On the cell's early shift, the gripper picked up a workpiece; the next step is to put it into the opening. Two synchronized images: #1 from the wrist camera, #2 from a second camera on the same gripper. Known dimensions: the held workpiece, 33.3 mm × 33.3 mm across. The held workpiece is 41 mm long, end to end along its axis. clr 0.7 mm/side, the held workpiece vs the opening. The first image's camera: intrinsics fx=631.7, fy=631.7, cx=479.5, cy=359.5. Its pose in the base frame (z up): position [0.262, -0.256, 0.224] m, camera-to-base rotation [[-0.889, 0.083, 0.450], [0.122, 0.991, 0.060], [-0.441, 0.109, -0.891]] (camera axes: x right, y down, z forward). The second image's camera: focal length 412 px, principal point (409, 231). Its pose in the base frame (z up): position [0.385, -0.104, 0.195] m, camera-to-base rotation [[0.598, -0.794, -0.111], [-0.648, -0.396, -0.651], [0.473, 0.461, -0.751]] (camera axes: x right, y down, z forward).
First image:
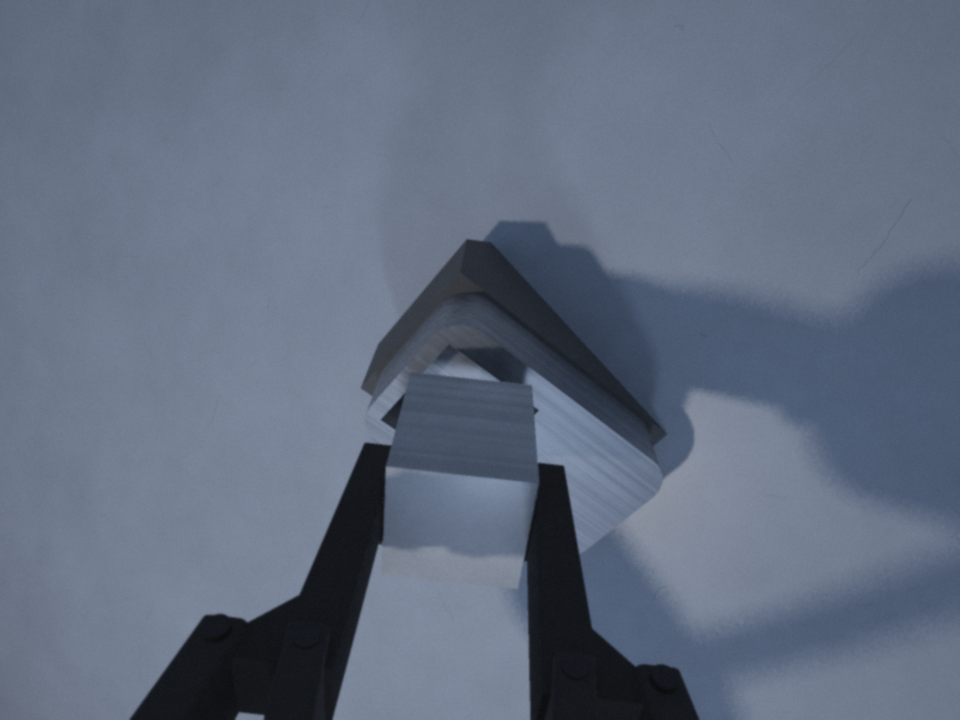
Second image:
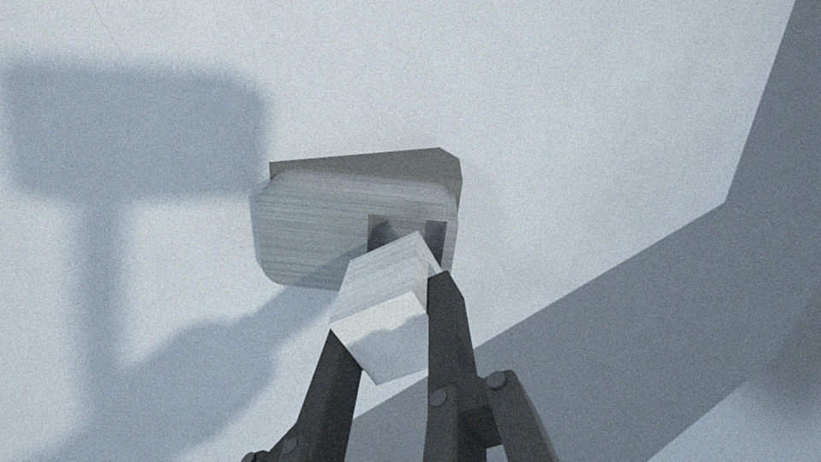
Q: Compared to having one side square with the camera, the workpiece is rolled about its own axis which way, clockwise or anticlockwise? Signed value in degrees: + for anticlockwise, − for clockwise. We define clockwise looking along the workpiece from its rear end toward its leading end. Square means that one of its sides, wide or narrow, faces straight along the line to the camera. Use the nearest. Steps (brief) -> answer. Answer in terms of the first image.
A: Across its leading end, its midline runs from (407, 421) to (523, 434)
Square to the camera, that would run from (407, 422) to (523, 433)
So it's rolled about 1° clockwise
Answer: -1
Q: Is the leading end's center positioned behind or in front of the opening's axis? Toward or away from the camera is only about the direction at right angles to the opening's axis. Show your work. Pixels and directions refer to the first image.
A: The first image: leading end at (465, 428), opening at (458, 415)
The second image: leading end at (402, 275), opening at (404, 251)
Let g be the gap along the axis, d the offset away from the first image's camera, and s the offset to the right in the first image
s ≈ 2.4 mm
In the first image it looks 3.4 mm out along the axis: 0.56 g + 0.83 d - 0.01 s = 3.4
In the second image it looks 10.4 mm out along the axis: 0.53 g - 0.7 d + 0.49 s = 10.4
Solving: g = 12.1 mm, d = -4.0 mm
Answer: in front
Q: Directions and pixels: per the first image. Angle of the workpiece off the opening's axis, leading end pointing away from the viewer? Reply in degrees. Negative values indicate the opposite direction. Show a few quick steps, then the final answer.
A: Leading end at (465, 428)
30 mm back along its center line: (459, 498)
If it were straight, that would be at (458, 498)
The difference has a component of 0.1 px away from the viewer
At about 3.15 px/mm, that's 0.1 / 3.15 = 0.0 mm
Its rear end leans asin(0.0 / 30) = 0° that way
Answer: 0
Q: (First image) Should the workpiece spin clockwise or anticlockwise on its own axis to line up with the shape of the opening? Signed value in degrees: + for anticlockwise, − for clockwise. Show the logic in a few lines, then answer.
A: Across its leading end, its midline runs from (407, 421) to (523, 434)
Matched to the opening, that would run from (419, 395) to (510, 458)
So it's rolled about 33° anticlockwise
Answer: -33
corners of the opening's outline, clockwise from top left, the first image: (449, 344), (539, 410), (467, 478), (380, 419)
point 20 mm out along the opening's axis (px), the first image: (453, 455)
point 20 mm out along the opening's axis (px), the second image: (401, 276)
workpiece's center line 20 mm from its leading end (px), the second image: (398, 304)
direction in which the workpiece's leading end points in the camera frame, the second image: [0.07, -0.48, 0.87]
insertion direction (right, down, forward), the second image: [0.06, -0.48, 0.88]
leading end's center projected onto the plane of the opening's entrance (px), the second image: (404, 260)
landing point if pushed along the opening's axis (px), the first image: (468, 405)
